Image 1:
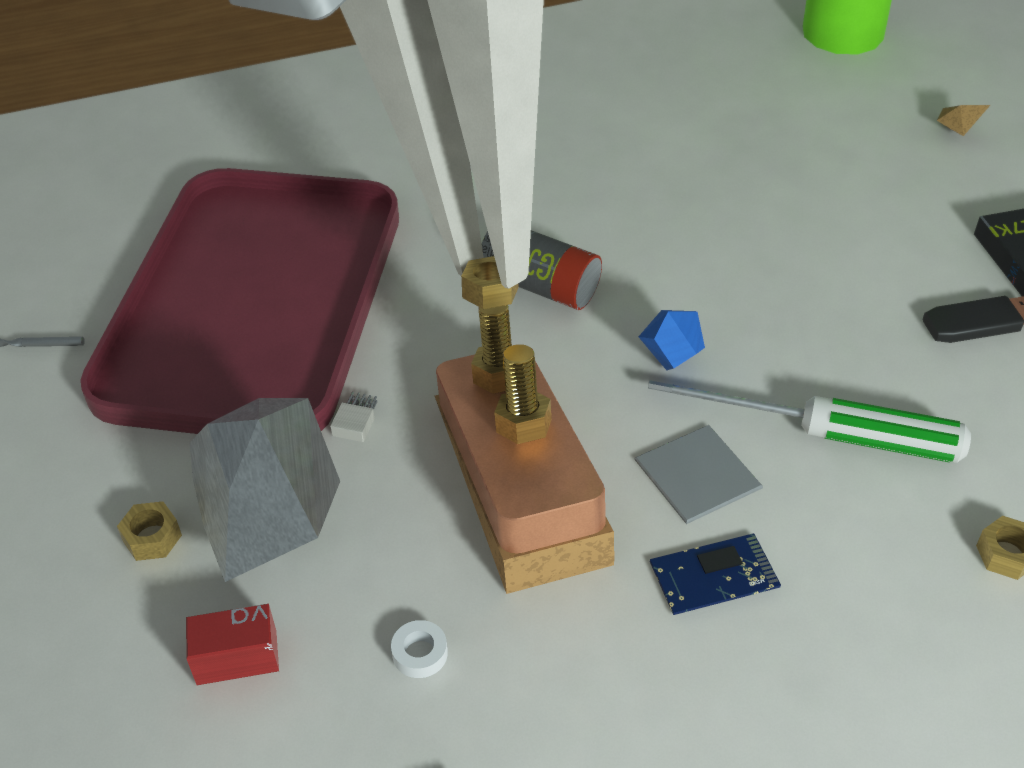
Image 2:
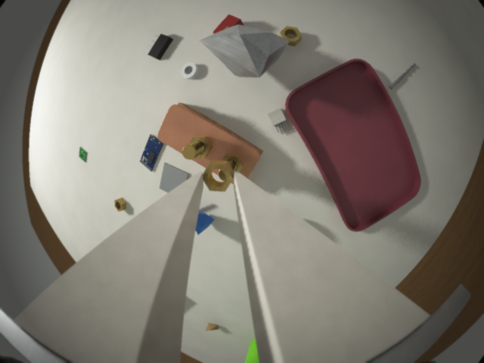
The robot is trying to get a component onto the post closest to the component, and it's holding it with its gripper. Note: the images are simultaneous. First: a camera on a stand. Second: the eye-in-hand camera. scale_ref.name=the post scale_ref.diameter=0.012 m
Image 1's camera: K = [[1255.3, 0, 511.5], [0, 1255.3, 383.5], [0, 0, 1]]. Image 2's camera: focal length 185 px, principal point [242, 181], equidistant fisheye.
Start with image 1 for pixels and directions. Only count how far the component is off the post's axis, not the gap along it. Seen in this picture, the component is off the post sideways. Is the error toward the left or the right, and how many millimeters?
Toward the left, 1 mm
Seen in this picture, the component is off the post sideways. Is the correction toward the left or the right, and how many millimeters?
Toward the right, 1 mm
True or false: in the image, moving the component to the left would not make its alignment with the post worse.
False
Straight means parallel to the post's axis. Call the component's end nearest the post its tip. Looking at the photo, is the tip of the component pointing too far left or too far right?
It's pointing too far left.
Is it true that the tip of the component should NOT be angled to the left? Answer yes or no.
yes
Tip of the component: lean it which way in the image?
Right
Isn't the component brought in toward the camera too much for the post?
Yes
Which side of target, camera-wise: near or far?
Near.
